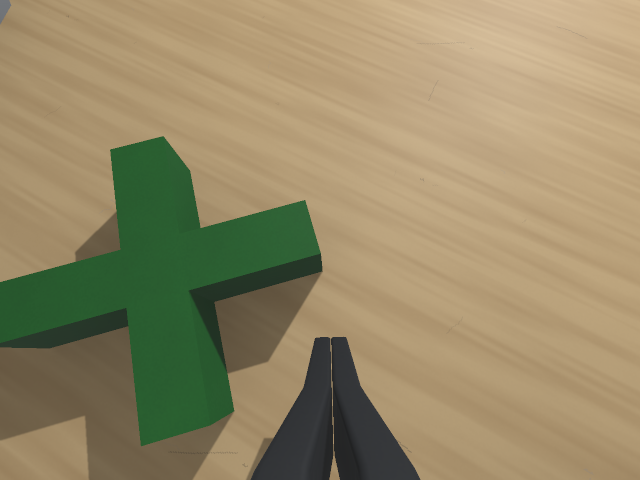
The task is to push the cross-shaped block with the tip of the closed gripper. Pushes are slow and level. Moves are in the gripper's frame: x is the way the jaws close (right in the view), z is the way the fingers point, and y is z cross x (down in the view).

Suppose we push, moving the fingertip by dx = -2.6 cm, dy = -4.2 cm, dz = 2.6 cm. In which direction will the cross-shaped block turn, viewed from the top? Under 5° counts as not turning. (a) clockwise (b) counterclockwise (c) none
b
